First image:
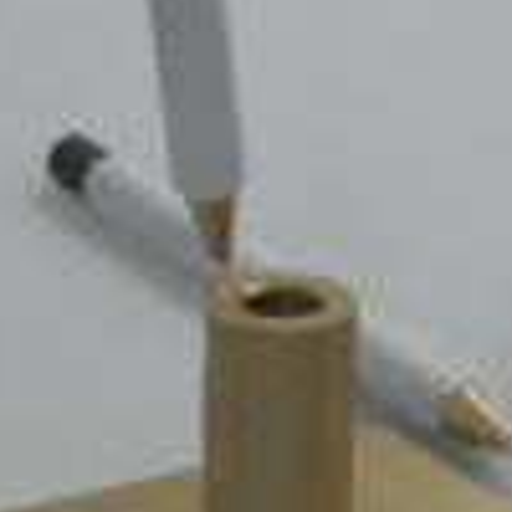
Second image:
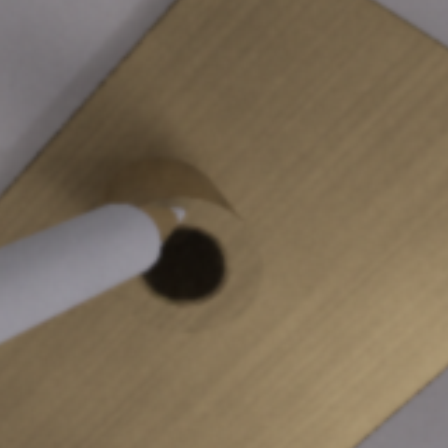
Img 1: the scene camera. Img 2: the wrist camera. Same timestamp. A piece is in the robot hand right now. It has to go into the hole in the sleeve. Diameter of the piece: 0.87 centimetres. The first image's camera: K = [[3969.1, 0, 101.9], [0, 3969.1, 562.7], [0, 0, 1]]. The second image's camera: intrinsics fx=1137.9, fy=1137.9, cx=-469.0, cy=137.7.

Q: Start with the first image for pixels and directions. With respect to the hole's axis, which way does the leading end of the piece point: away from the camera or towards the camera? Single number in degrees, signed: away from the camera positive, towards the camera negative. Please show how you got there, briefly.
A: If it were straight, the piece would be seen about 68° from end-on
It's seen about 44° from end-on
Its back end leans 68 - 44 = 24° towards the camera, so its leading end points away from the camera
Answer: 24

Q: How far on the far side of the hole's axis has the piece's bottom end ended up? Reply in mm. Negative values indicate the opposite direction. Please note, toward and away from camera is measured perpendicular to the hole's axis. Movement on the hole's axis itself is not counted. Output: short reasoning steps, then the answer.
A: The first image: leading end at [222, 280], hole at [281, 300]
The second image: leading end at [181, 212], hole at [182, 265]
Let g be the gap along the axis, d the offset away from the first image's camera, and s the offset to the right in the first image
s ≈ -7.0 mm
In the first image it looks 2.2 mm out along the axis: 0.93 g + 0.37 d = 2.2
In the second image it looks 2.4 mm across the axis (right is positive): 1.0 d - 0.03 s = 2.4
Solving: g = 1.5 mm, d = 2.2 mm
Answer: 2.2

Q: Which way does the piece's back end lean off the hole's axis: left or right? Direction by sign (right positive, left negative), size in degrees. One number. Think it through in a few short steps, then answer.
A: Leading end at [222, 280]
30 mm back along its center line: [199, 96]
If it were straight, that would be at [227, 37]
The difference has a component of 25.6 px left
At about 8.79 px/mm, that's 25.6 / 8.79 = 2.9 mm
Its back end leans asin(2.9 / 30) = 6° that way, so its leading end points right
Answer: -6
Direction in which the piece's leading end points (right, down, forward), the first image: [0.11, 0.64, 0.76]
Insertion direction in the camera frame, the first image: [0.00, 0.90, 0.43]
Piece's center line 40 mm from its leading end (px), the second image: [30, 280]
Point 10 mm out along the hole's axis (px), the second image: [189, 282]
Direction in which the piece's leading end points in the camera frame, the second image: [0.77, -0.14, 0.63]
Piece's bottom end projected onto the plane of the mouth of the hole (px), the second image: [180, 210]
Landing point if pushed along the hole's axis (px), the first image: [222, 292]

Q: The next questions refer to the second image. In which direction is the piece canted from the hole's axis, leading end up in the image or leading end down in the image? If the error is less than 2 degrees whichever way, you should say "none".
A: Up

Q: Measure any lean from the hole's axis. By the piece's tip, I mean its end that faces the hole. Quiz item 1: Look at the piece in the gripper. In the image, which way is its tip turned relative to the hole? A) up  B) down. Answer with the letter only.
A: A
